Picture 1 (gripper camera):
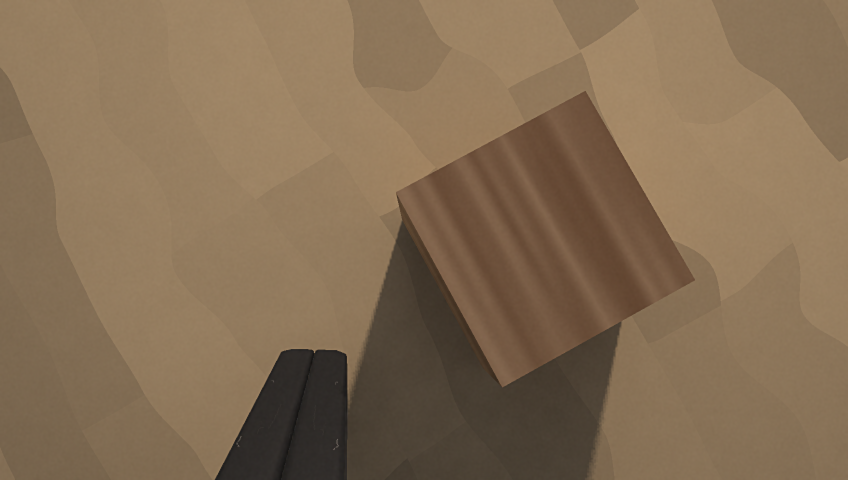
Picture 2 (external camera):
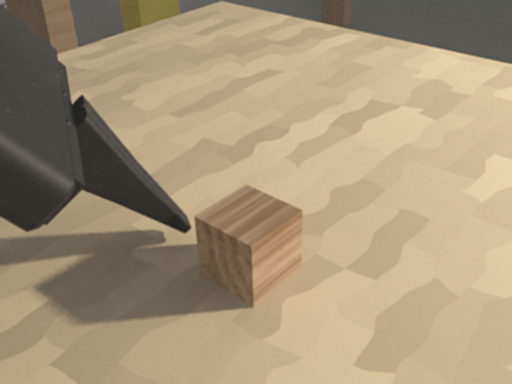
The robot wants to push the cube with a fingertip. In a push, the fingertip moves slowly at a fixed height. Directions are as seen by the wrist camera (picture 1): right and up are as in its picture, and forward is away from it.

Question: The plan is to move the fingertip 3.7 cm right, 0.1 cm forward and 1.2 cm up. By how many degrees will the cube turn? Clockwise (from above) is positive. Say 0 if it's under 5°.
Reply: -20
